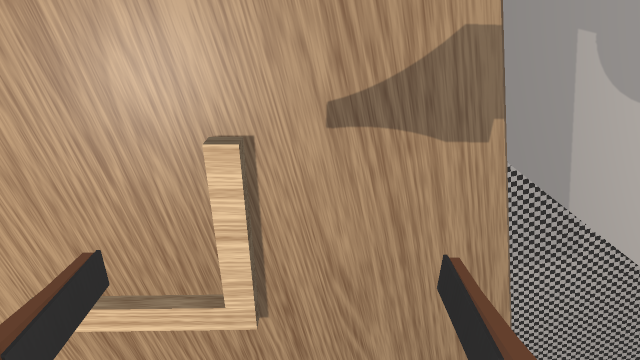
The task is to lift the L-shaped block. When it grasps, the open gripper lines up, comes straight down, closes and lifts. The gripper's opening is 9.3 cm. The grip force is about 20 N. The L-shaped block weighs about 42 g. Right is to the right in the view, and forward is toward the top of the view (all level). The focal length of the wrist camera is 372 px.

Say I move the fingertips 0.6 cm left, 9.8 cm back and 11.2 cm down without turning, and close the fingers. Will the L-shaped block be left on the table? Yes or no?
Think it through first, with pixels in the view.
Open fingertips: (219, 282) and (359, 283)
Their height above the table: 0.9 cm
Way in: clear.
The fingers overlap it by 0.4 cm from their tips.
Width at the pads: 1.9 cm
Once gripped, the pads press on it head-on.
Weight: about 42 g
Center of mass: (179, 279), 3.9 cm horizontally from the middle of where it's gripped
The pads can hold that.
Answer: No
